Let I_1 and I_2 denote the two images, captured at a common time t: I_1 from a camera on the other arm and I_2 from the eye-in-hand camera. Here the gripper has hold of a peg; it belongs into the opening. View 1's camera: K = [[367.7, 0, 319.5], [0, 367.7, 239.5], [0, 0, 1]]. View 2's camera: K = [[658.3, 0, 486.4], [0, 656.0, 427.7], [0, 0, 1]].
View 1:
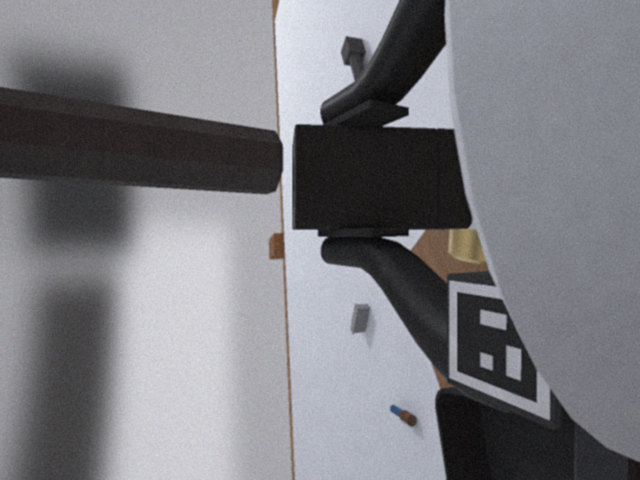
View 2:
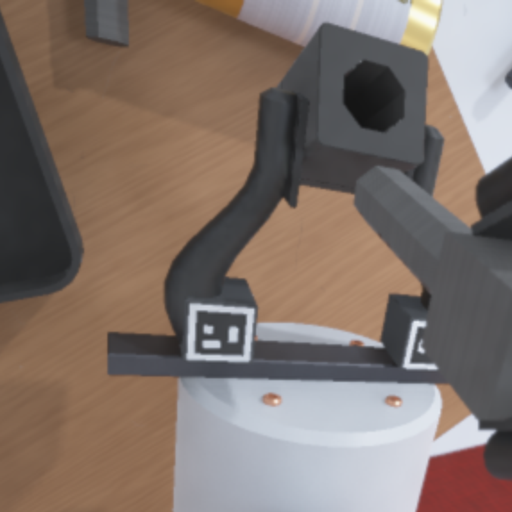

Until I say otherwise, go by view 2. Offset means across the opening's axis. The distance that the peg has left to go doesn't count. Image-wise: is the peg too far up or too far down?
Too far down
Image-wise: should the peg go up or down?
Up
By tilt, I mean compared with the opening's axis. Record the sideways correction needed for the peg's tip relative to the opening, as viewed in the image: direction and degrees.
Left, 2°
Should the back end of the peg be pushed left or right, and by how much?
Right, 2°
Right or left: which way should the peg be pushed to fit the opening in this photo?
It should be pushed to the right.
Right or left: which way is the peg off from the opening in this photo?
It's off to the left.
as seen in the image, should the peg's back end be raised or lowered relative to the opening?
it should be raised.
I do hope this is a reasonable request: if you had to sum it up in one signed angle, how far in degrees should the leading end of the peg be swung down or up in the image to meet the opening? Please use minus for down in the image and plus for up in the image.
-25°
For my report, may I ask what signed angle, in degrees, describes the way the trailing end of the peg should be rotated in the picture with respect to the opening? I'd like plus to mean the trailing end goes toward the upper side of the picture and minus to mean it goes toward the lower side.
+25°
